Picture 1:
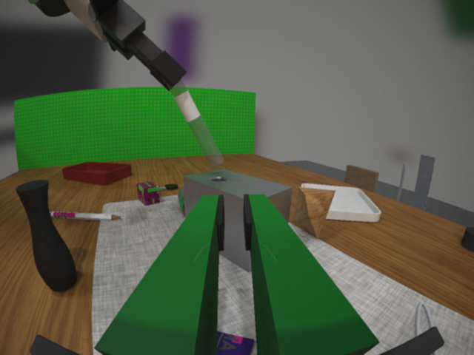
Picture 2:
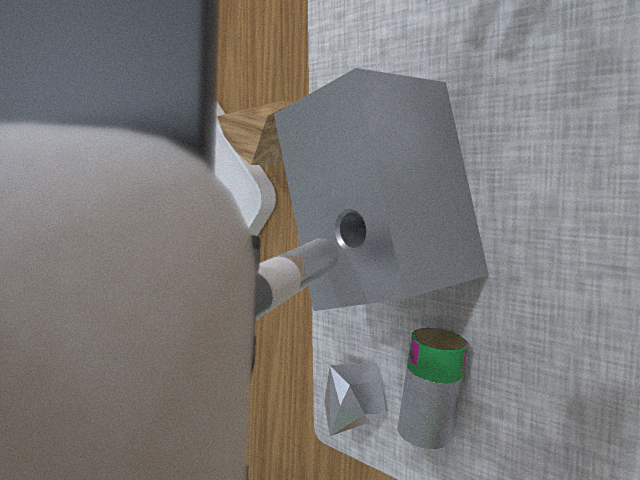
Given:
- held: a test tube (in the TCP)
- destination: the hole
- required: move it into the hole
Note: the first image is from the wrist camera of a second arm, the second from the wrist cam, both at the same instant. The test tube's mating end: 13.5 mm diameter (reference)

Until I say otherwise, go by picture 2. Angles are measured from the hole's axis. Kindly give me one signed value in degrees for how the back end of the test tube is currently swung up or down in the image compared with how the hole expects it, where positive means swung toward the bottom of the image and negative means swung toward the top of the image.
+5.1°

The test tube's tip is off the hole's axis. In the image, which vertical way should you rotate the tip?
Down

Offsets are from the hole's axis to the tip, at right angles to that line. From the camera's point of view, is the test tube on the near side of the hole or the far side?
The far side.

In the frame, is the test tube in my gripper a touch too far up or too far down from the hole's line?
down

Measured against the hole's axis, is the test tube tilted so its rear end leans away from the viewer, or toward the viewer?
Toward

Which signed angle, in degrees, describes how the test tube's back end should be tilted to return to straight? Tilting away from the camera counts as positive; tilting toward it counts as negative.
+29.5°
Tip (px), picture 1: x=217, y=163
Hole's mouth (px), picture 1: x=218, y=178
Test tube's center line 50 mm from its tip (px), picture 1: x=193, y=118
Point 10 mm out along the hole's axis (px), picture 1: x=218, y=168
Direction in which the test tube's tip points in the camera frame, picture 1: [0.41, 0.79, 0.45]
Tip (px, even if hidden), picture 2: x=322, y=254
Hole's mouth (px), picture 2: x=350, y=230
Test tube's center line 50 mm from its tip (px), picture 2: x=279, y=278
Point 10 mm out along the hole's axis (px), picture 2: x=333, y=232
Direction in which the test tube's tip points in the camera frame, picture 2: [0.28, -0.12, 0.95]
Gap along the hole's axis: 0.0128 m
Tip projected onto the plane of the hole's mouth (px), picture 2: x=344, y=251
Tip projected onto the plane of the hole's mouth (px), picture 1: x=217, y=176

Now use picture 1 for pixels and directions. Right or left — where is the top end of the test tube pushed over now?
It is pushed over to the left.

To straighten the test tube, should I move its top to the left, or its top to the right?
Top to the right
